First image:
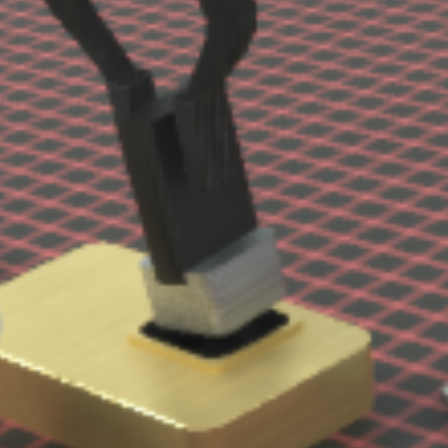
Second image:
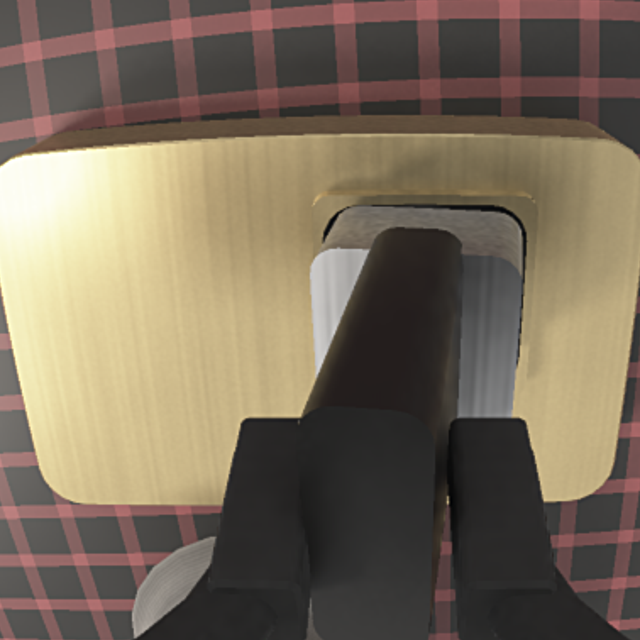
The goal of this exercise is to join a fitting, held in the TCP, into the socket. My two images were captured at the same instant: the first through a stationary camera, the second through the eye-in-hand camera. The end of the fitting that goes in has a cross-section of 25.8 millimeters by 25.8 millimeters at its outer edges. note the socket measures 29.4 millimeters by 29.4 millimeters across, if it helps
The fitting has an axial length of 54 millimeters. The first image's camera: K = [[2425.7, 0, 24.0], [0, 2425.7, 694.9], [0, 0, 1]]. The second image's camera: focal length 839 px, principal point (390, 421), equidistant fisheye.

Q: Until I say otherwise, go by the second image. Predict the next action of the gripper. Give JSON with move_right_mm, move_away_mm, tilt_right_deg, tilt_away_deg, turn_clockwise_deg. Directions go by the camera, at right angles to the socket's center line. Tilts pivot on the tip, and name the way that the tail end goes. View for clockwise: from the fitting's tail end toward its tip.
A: {"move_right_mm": -0.7, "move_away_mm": 2.7, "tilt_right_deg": 10, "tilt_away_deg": -3, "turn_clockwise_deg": 0}
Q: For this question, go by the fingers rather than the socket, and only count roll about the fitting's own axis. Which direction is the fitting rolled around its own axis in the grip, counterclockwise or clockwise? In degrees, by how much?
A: counterclockwise, 0.4°
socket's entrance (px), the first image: (214, 324)
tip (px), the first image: (221, 310)
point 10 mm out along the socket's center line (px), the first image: (211, 287)
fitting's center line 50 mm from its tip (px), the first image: (173, 117)
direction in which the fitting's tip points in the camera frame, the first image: [0.27, 0.83, 0.49]
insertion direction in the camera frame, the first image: [0.10, 0.82, 0.56]
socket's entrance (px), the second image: (424, 301)
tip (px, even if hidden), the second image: (427, 290)
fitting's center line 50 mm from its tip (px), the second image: (374, 519)
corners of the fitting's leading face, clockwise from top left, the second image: (340, 206), (518, 214), (507, 369), (345, 359)
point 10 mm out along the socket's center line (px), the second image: (428, 327)
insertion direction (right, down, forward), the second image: [-0.02, -0.49, 0.87]
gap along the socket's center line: 2.8 mm
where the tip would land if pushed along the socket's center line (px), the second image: (426, 283)
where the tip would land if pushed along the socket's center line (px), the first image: (222, 320)
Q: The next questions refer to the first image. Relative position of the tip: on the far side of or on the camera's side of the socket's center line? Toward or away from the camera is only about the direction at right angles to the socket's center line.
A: far side
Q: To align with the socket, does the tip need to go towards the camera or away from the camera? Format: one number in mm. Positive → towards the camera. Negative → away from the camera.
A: 1.7
